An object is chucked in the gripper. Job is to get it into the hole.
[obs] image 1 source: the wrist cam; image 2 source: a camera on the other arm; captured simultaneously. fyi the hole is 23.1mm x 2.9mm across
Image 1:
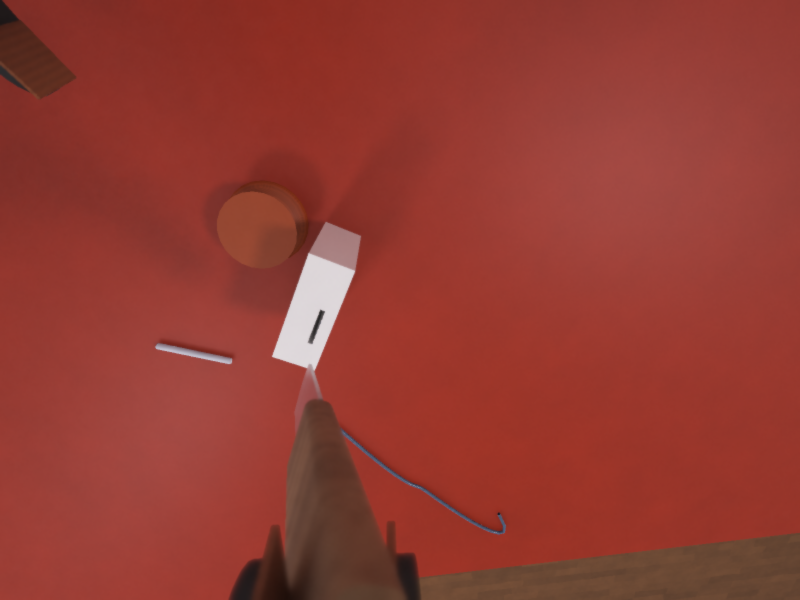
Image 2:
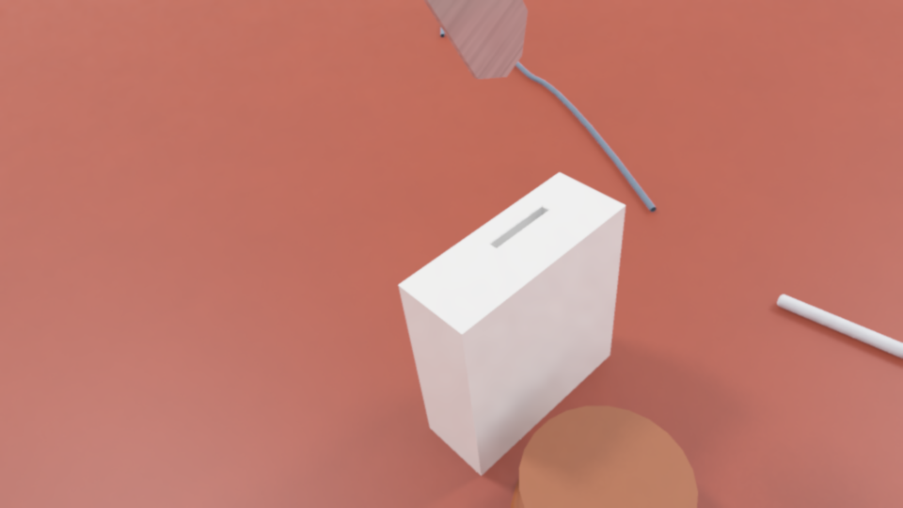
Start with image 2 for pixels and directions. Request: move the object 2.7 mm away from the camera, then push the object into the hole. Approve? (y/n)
No. That move goes the wrong way. Swing the object's rear end 20.3 degrees right and 17.5 degrees away from the camera, pivoting on its leading end. Twist it 3.1 degrees clockwise, as seen from its rear end. Move the object 2.7 mm towards the camera. Then push it straight in.
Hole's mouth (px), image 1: (316, 327)
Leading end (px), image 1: (302, 384)
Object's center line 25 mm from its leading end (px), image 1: (304, 396)
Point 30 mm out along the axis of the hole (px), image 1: (307, 355)
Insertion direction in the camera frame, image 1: [-0.05, -0.40, 0.91]
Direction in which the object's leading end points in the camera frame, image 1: [-0.26, 0.00, 0.97]
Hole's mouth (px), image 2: (519, 226)
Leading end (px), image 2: (513, 66)
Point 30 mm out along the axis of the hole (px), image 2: (516, 142)
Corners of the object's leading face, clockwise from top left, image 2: (519, 55), (522, 55), (506, 76), (504, 76)
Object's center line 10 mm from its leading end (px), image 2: (497, 38)
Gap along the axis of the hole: 51.2 mm
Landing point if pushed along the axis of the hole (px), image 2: (519, 220)
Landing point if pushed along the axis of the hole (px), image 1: (318, 331)
